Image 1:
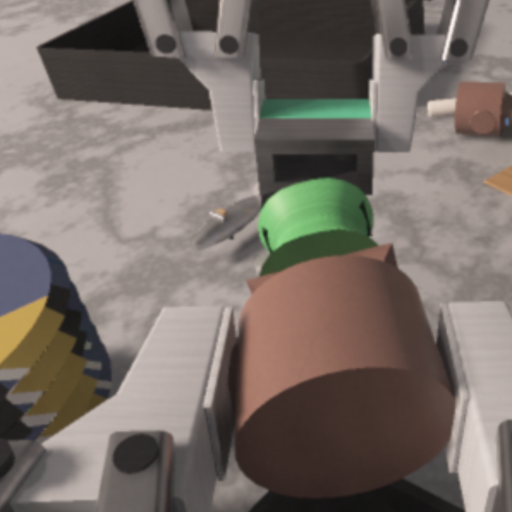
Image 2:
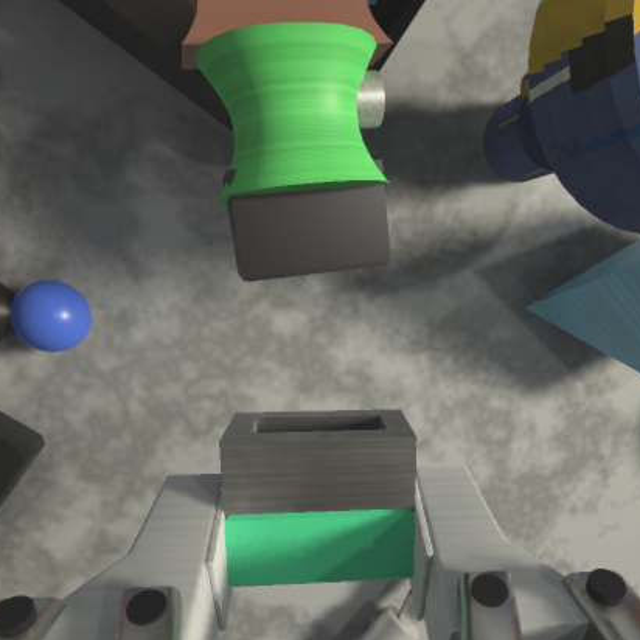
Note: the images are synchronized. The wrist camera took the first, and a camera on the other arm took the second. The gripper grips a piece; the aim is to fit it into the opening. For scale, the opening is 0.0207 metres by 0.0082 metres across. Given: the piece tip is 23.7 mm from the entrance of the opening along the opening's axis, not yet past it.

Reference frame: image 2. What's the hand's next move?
Swing the piece's back end 6° right, pivoting on its tip. Roll it 13° clockwise, as seen from its back end. Move the piece 7.4 mm away from the camera. Then push it straight in.
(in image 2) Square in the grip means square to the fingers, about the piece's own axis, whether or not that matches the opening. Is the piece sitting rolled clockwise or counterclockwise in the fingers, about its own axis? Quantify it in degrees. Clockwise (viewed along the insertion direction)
13° counterclockwise
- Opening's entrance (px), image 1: (315, 168)
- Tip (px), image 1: (312, 196)
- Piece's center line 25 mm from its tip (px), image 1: (324, 272)
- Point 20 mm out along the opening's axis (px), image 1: (313, 215)
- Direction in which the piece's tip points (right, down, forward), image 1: [-0.17, -0.55, 0.82]
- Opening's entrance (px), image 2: (319, 423)
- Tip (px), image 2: (314, 273)
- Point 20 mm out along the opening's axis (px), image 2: (316, 297)
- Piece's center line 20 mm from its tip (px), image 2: (294, 115)
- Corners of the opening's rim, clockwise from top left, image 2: (256, 418), (380, 415), (386, 429), (250, 433)
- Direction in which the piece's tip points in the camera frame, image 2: [0.11, 0.96, 0.25]
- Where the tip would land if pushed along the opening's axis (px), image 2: (317, 437)
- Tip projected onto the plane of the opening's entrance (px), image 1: (315, 142)
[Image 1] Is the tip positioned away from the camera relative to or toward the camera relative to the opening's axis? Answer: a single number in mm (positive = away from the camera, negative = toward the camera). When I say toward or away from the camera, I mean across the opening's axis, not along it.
-7.4
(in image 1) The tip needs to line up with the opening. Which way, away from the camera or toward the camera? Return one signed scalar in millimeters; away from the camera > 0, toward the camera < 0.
7.4
